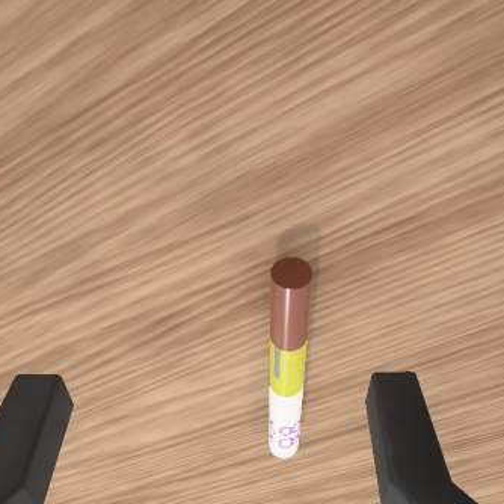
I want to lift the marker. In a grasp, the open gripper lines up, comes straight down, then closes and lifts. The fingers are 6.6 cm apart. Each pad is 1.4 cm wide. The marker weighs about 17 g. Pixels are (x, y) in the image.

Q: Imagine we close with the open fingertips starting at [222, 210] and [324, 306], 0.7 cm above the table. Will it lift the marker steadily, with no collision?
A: No.
